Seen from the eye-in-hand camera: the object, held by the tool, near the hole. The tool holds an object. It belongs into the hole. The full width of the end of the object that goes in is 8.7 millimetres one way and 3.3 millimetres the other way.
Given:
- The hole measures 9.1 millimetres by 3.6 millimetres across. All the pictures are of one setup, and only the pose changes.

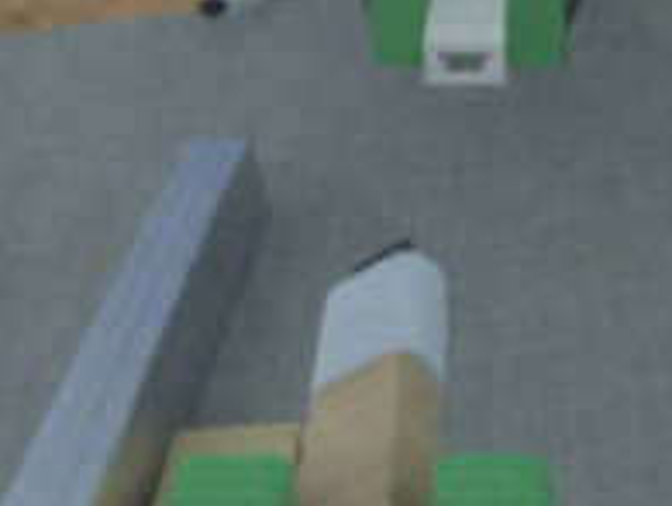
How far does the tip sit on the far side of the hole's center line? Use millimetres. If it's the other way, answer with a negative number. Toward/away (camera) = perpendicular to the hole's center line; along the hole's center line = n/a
2.0
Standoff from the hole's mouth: 49.2 mm

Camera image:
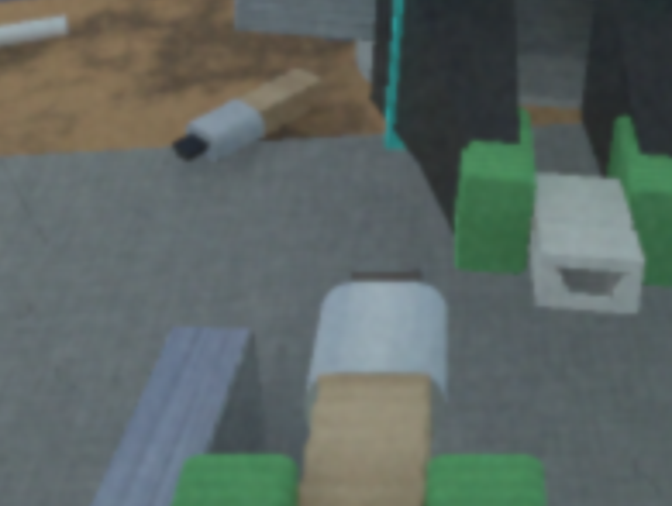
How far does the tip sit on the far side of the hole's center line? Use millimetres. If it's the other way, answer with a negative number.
-5.5
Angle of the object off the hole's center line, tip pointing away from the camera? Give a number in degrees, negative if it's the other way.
-1
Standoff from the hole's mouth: 6.3 mm
